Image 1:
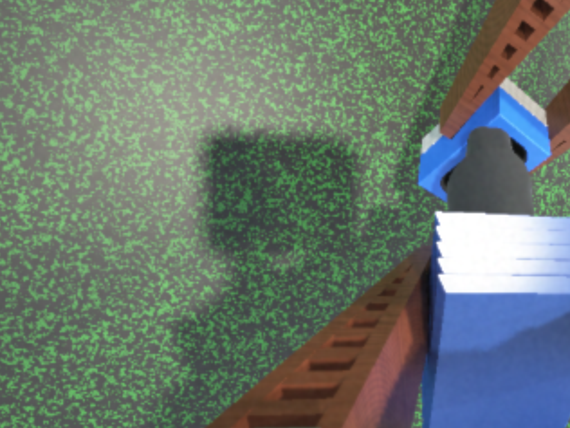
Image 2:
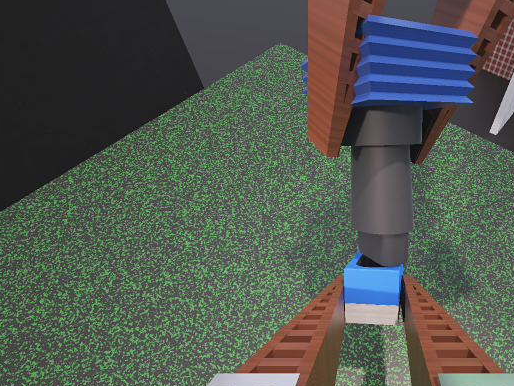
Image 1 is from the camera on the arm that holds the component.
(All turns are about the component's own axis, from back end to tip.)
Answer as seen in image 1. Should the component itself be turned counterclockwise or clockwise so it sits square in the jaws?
Counterclockwise

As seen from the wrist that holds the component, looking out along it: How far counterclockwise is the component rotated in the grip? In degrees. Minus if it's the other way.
-11

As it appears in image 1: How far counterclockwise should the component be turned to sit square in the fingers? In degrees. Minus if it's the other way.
11

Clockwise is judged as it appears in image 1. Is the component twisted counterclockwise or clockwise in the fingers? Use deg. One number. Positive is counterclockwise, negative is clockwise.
-11
